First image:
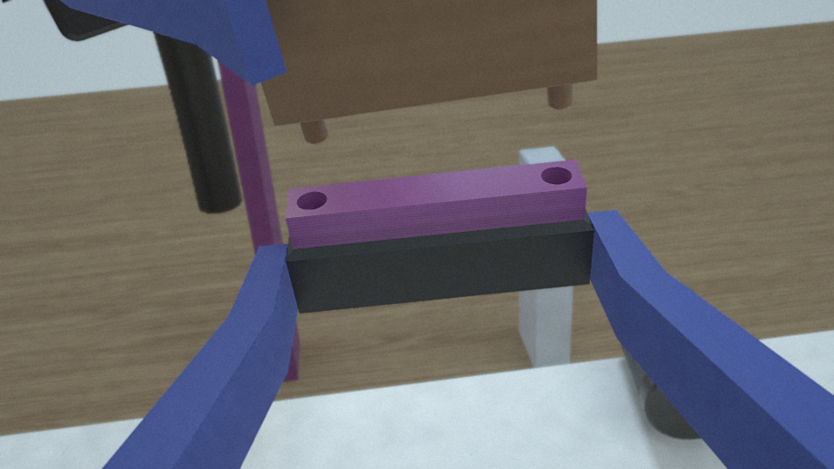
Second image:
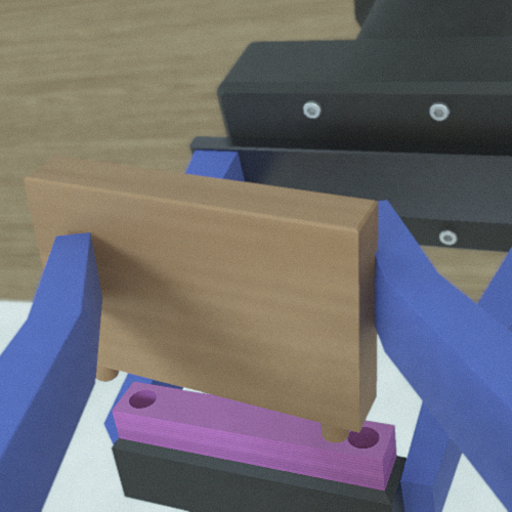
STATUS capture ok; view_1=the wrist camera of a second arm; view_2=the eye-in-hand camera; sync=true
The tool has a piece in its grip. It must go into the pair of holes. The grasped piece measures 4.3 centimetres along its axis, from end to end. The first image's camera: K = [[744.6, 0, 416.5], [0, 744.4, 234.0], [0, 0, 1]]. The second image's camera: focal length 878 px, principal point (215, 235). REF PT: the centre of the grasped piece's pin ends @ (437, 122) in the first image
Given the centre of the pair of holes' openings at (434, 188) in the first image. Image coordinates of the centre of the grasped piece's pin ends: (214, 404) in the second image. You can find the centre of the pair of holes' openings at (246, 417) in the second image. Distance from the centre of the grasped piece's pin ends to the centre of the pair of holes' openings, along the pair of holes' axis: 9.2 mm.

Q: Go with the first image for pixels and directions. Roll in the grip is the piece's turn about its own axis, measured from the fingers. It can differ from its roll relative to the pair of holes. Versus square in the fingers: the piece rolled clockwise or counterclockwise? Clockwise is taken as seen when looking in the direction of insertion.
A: clockwise

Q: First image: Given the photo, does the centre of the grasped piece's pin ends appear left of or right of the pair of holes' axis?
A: right

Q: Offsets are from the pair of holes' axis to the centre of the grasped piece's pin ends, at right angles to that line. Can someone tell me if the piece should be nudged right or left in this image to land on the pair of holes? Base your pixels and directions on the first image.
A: It should be nudged left.

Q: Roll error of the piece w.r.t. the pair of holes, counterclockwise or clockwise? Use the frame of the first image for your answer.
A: clockwise

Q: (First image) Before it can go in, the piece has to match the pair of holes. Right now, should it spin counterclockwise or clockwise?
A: counterclockwise

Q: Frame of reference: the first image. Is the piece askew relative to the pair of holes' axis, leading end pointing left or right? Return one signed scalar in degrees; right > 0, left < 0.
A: +4.0

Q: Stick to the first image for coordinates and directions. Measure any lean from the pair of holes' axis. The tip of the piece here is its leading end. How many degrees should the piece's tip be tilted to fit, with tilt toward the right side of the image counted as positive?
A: -4.0°

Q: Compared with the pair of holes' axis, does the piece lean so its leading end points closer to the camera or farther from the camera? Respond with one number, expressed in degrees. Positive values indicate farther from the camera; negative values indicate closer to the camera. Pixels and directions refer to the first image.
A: +0.1

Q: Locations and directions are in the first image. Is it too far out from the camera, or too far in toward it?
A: Too far out from the camera, 7.7 mm.

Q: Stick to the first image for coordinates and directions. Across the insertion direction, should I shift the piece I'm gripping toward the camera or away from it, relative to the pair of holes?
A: I should shift it toward the camera.
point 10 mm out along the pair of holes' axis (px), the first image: (430, 141)
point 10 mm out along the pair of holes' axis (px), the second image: (239, 375)
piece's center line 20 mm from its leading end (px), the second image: (203, 312)
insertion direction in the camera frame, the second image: [0.15, 0.87, 0.48]
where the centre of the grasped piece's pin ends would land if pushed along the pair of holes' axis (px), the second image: (222, 443)
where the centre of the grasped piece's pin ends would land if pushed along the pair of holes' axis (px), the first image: (440, 163)
